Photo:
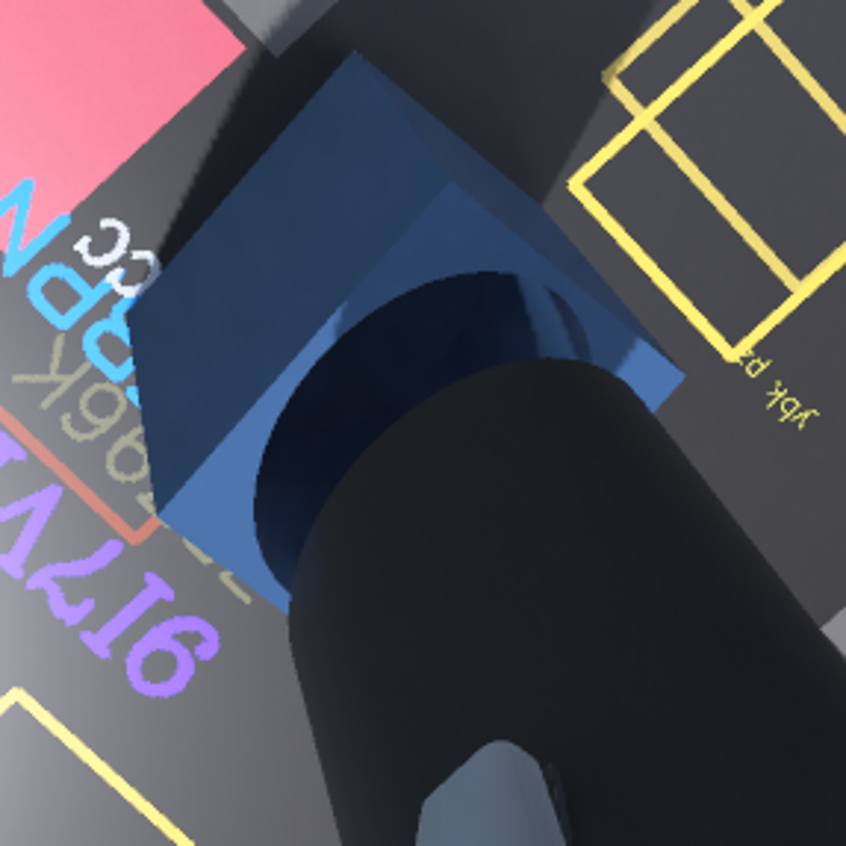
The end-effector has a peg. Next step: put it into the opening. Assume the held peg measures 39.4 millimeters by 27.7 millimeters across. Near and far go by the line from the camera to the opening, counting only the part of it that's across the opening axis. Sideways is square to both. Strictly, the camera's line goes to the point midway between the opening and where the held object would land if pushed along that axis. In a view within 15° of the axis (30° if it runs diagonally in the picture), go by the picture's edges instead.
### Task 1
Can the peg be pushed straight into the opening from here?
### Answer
Yes. It's lined up and straight, so slide it straight in.
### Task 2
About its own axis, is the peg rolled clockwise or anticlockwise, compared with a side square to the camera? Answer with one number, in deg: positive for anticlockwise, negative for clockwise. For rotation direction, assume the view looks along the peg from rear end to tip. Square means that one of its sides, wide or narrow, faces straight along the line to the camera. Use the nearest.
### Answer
24
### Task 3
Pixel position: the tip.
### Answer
(476, 548)
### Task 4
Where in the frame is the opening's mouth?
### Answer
(424, 445)
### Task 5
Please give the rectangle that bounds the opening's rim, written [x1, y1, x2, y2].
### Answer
[253, 271, 592, 614]
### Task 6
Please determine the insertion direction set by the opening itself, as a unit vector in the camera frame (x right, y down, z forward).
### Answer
[-0.14, -0.23, 0.96]
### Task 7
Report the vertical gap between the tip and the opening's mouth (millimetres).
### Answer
25 mm
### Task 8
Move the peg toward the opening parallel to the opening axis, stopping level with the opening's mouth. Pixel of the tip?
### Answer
(425, 443)
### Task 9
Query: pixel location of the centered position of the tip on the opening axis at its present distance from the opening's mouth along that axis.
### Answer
(474, 551)
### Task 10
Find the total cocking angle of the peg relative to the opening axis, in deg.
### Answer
0°
